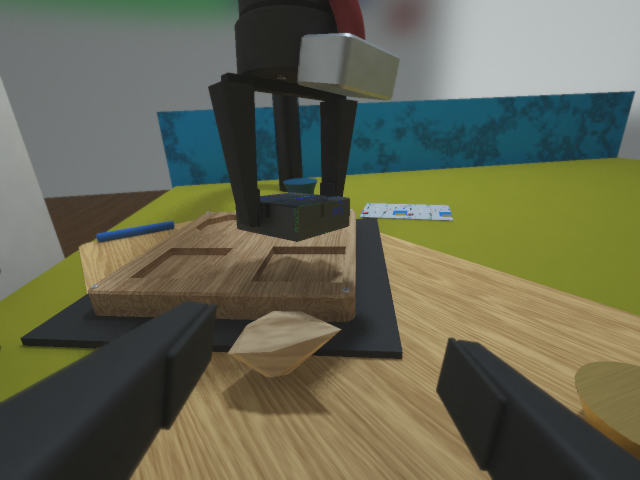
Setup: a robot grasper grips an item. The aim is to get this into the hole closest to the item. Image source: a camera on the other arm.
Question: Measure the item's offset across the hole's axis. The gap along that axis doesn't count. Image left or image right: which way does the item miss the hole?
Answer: Image left

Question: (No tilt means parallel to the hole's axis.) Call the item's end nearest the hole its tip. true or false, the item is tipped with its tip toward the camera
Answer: true

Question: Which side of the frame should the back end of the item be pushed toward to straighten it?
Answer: Left

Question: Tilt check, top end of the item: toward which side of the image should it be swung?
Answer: Left

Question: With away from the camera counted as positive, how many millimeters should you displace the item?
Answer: 3 mm

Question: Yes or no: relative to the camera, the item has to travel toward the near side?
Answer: No

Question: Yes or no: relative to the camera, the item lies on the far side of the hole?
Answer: No
